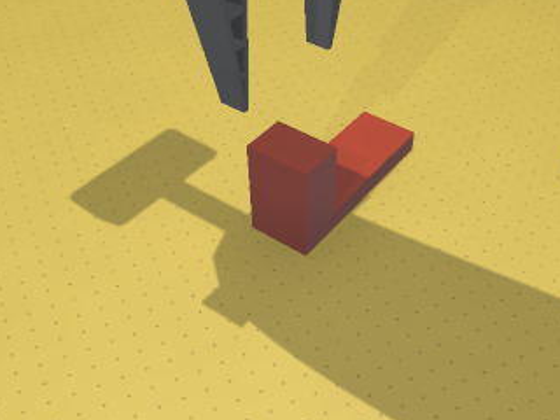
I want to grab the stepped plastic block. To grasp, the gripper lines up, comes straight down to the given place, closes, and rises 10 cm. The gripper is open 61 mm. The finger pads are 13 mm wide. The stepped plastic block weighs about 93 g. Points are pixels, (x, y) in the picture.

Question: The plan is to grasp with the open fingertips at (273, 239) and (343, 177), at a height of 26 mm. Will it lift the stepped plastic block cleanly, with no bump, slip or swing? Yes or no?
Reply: Yes
